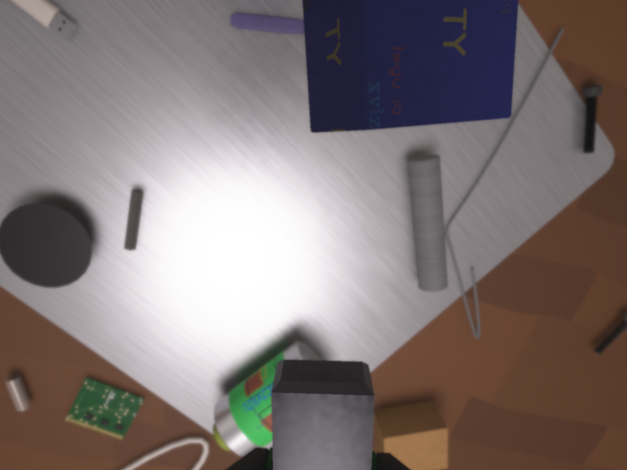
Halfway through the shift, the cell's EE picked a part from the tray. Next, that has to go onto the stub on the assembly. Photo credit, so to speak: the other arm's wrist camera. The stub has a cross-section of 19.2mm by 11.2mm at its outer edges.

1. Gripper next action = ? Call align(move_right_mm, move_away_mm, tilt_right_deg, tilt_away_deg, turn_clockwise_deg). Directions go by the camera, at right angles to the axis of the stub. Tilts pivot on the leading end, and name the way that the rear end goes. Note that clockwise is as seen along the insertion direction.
align(-12.8, 7.8, 4, 2, 28)
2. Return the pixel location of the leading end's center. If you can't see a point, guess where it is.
[406, 125]
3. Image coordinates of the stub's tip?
[322, 370]
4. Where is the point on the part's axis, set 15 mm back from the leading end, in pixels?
[406, 12]
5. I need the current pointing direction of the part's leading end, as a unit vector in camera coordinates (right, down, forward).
[0.07, 0.96, 0.28]
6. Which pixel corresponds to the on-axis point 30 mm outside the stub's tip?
[323, 221]
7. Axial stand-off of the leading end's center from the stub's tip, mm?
46.2 mm
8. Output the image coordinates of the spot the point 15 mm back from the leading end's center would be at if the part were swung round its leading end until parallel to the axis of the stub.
[413, 13]
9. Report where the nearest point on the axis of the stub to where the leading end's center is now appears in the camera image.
[324, 127]
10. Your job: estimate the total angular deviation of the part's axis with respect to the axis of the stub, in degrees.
4°
